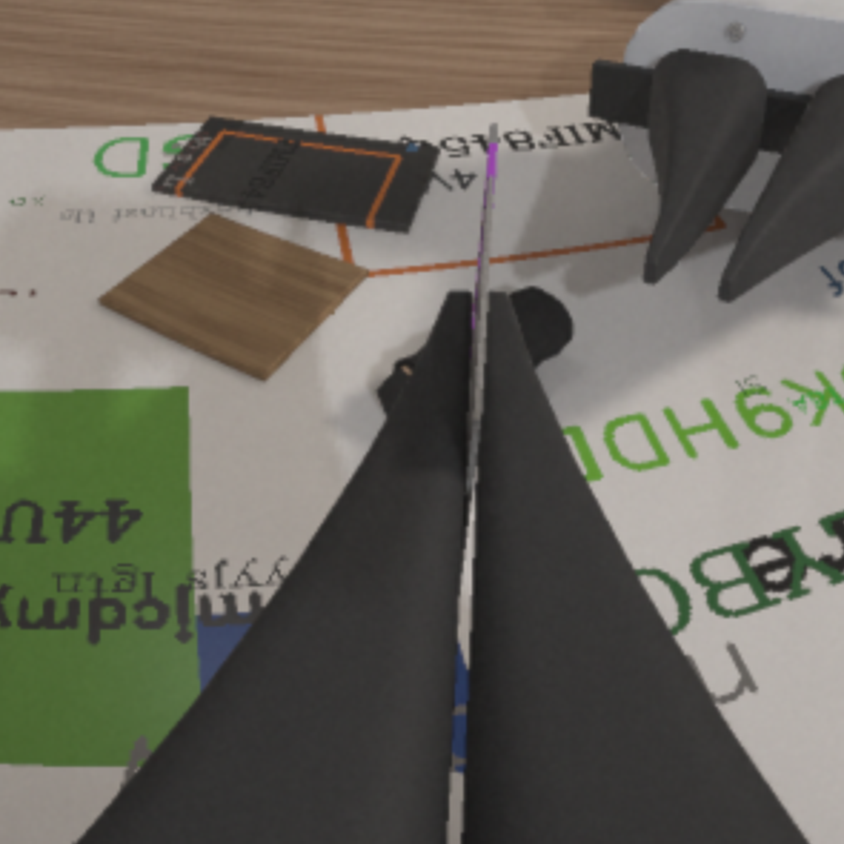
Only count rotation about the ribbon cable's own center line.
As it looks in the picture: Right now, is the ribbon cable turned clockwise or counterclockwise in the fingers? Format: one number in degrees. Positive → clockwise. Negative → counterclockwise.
2
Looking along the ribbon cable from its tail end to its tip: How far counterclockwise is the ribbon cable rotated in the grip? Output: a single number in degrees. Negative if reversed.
-2
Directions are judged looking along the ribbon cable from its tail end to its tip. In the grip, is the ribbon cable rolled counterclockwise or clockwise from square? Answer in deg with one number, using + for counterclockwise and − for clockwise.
-2
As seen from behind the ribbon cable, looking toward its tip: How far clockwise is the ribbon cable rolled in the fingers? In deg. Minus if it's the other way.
2
